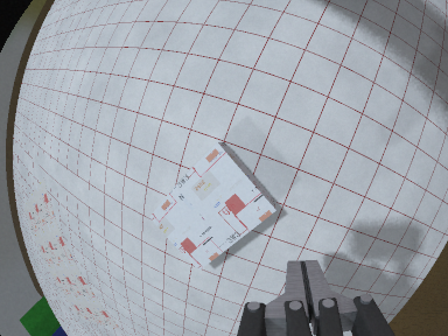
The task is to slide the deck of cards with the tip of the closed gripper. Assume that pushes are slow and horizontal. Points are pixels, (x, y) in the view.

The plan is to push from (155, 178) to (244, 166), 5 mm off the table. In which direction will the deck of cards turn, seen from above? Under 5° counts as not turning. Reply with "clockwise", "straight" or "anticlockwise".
clockwise
